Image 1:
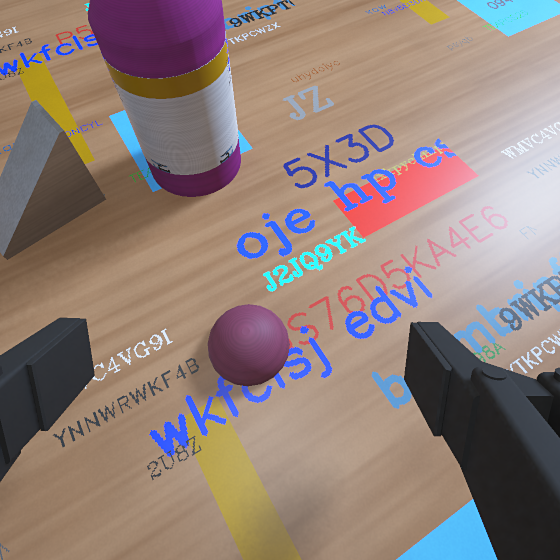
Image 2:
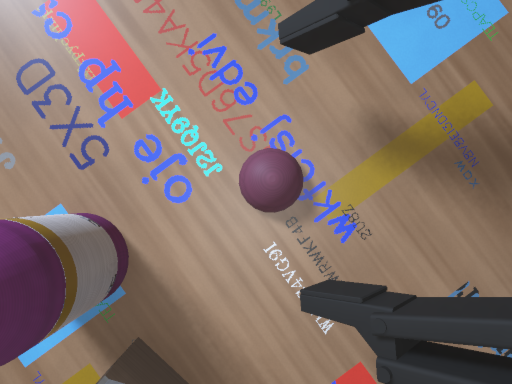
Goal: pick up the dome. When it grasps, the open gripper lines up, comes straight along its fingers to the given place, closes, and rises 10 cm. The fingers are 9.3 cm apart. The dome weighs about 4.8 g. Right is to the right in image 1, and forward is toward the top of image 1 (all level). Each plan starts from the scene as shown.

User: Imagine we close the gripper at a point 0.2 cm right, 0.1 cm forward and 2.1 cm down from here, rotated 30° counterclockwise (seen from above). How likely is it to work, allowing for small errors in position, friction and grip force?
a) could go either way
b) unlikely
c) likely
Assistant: b

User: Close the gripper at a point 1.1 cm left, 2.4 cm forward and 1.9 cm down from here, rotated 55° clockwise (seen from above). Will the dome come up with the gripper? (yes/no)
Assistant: no

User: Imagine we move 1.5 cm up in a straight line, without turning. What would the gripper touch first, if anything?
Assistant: Nothing
